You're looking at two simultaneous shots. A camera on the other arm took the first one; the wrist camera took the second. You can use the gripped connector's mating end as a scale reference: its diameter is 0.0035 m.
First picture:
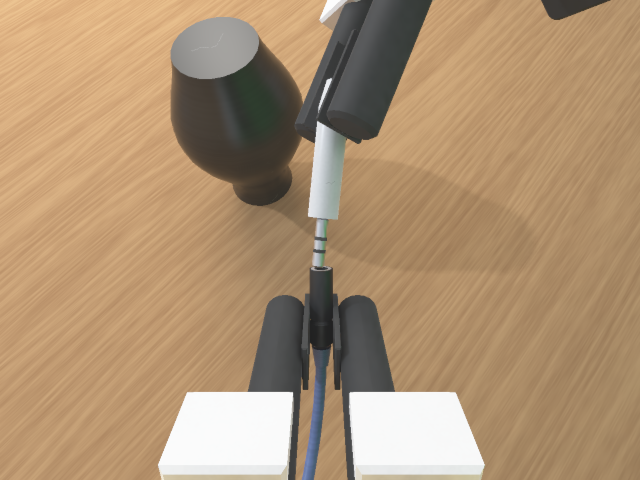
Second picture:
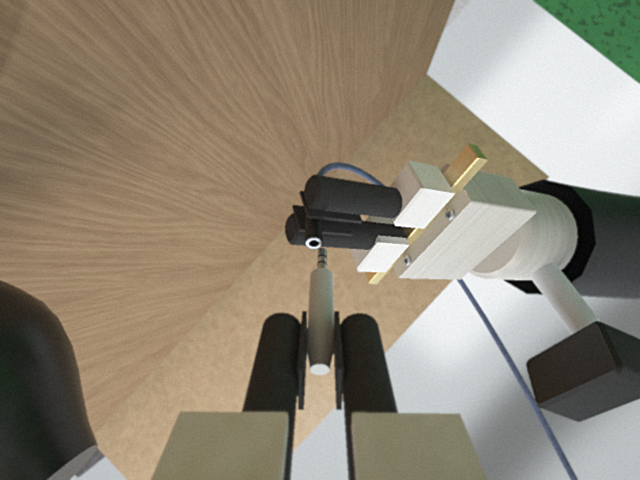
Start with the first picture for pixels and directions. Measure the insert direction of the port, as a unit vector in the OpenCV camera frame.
[0.00, 0.99, 0.16]

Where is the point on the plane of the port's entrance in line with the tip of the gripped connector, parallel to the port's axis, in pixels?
[317, 271]

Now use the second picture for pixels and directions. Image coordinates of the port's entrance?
[313, 243]

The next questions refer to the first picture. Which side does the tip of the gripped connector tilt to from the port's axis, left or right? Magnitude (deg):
6° left

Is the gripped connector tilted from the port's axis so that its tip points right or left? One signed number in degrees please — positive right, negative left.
-6

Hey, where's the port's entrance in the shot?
[321, 268]

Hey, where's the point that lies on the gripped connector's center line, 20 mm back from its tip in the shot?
[325, 196]

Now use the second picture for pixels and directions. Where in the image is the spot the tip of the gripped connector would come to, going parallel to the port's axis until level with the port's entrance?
[322, 247]

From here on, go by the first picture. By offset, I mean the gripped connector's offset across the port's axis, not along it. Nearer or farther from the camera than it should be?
nearer

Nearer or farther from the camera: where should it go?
farther

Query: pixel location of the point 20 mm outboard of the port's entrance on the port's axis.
[320, 200]

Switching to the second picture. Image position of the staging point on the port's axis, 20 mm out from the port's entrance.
[314, 286]

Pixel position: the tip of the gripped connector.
[322, 250]

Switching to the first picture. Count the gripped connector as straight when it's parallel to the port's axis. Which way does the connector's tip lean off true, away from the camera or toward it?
Toward

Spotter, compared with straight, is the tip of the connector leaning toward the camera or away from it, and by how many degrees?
Toward the camera, 5°

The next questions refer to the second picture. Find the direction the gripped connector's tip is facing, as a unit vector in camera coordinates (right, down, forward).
[0.02, -0.63, 0.77]

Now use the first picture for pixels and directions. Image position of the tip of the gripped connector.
[317, 267]
